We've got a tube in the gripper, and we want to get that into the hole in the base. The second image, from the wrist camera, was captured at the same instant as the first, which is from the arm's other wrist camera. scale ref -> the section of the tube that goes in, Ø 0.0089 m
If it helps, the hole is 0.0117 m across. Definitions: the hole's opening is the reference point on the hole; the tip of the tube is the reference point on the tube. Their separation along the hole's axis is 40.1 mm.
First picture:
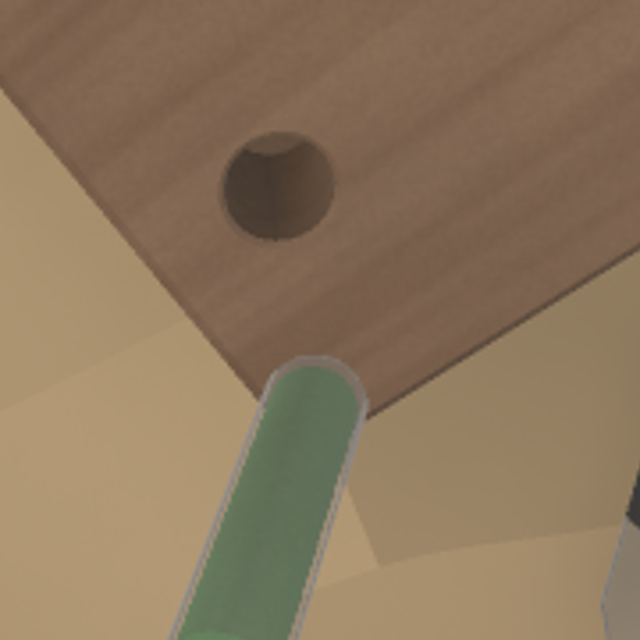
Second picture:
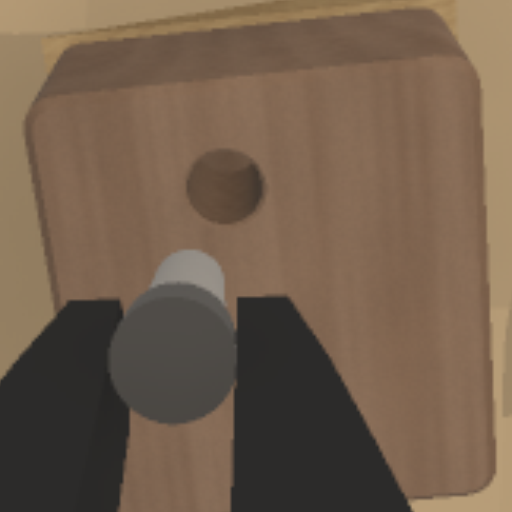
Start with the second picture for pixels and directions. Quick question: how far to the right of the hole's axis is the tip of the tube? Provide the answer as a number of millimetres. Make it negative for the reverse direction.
-4

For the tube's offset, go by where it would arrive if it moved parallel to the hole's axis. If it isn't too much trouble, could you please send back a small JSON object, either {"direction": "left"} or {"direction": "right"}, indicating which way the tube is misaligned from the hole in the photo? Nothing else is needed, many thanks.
{"direction": "left"}

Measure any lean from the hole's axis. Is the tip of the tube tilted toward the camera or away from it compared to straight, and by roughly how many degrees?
Away from the camera, 16°

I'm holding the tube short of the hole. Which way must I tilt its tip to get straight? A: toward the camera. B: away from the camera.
A
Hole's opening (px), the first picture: [279, 191]
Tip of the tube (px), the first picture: [318, 394]
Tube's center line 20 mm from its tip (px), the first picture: [268, 538]
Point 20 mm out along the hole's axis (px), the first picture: [288, 266]
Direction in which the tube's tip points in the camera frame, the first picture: [0.32, -0.63, 0.71]
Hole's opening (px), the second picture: [224, 189]
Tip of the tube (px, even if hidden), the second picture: [189, 283]
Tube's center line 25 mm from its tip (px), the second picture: [184, 306]
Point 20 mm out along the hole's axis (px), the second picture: [221, 232]
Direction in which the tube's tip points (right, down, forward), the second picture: [-0.02, -0.14, 0.99]
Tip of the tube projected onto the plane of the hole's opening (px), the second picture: [200, 188]
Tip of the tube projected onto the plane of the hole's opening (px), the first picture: [295, 219]

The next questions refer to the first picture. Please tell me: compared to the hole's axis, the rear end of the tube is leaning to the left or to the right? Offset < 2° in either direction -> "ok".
Left

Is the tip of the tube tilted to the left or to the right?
The tip is tilted to the right.
